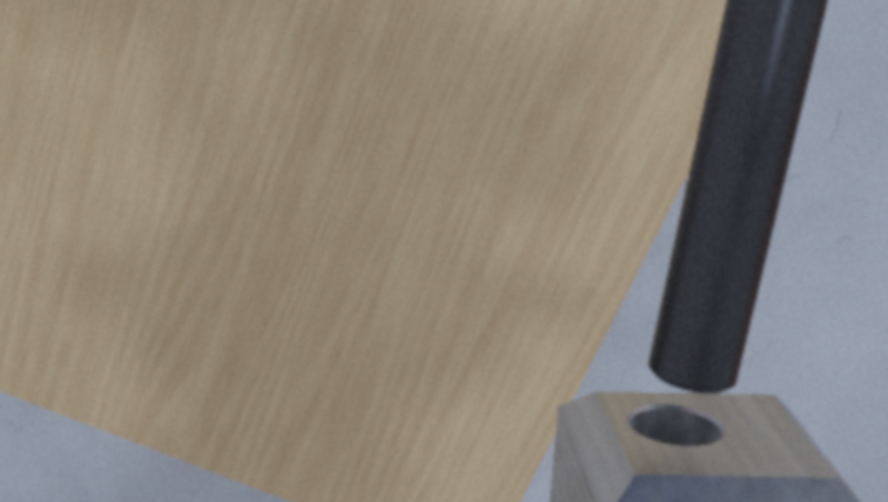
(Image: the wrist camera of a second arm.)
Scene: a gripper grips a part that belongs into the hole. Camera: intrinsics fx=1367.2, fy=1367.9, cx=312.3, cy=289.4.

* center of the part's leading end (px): (690, 378)
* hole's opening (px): (675, 424)
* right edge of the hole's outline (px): (722, 431)
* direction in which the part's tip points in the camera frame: [-0.12, 0.94, 0.32]
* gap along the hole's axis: 4.6 mm
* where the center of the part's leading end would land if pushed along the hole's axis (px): (683, 437)
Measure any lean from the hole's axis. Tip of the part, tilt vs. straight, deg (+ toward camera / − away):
3°
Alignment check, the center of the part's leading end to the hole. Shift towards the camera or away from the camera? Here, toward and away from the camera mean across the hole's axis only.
away
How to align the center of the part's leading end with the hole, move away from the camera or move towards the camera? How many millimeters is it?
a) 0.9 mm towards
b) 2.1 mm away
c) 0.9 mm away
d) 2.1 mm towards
b
